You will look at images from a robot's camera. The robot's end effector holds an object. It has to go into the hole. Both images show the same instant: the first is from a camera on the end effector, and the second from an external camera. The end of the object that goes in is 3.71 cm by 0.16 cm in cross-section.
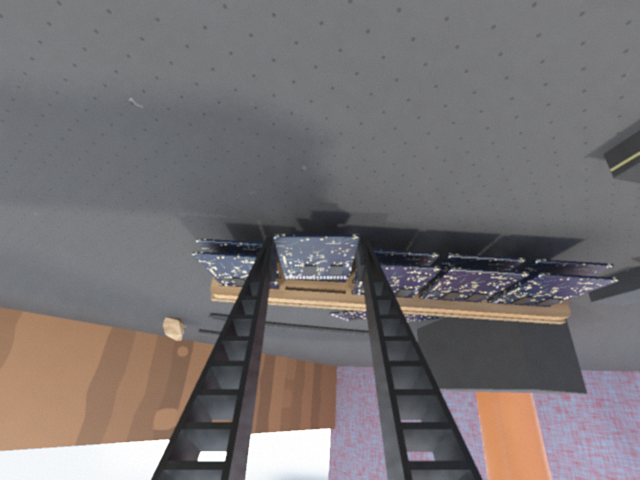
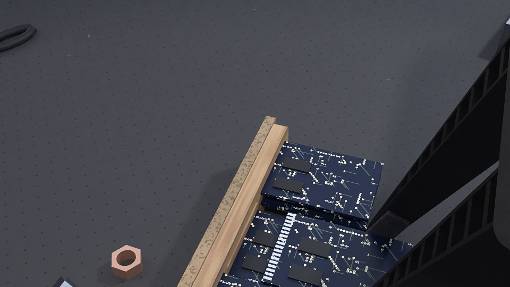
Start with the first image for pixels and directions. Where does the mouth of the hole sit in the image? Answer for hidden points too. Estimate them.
[315, 289]
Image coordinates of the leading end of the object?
[316, 277]
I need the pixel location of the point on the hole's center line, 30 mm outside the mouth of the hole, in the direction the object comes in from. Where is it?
[315, 273]
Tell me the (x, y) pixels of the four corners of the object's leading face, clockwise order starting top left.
[285, 276], [347, 276], [347, 278], [285, 278]
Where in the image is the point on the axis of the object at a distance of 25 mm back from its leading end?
[316, 261]
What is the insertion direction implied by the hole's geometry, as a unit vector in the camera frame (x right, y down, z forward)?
[0.00, 0.44, 0.90]
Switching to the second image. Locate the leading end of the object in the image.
[274, 245]
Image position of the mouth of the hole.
[243, 231]
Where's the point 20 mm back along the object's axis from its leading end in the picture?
[320, 258]
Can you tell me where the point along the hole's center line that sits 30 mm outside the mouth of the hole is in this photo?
[310, 249]
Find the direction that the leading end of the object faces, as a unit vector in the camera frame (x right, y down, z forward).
[-0.94, -0.22, 0.25]
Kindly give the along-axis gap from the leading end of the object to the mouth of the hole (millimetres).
14.5
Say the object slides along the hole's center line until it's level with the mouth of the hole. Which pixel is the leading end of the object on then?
[243, 236]
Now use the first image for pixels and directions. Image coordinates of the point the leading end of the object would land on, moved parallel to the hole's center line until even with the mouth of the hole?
[316, 285]
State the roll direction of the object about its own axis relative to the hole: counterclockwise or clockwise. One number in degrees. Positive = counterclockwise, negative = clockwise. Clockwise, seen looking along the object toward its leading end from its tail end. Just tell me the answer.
4
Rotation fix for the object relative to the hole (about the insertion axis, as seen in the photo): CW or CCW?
CW
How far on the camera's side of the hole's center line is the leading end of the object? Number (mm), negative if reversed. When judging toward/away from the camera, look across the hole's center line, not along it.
-3.1
